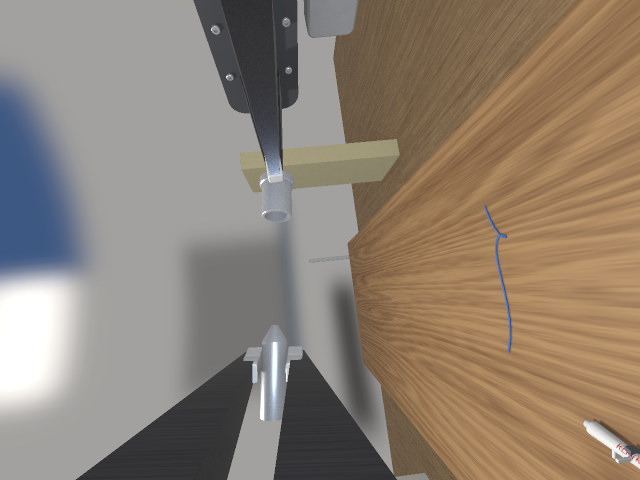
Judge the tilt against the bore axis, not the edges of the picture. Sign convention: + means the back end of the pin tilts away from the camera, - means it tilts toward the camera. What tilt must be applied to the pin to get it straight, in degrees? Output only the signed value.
-3
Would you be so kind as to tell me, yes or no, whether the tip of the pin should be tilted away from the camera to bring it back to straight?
Yes
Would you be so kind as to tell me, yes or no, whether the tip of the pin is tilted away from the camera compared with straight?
No
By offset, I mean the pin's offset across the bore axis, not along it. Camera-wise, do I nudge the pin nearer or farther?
farther
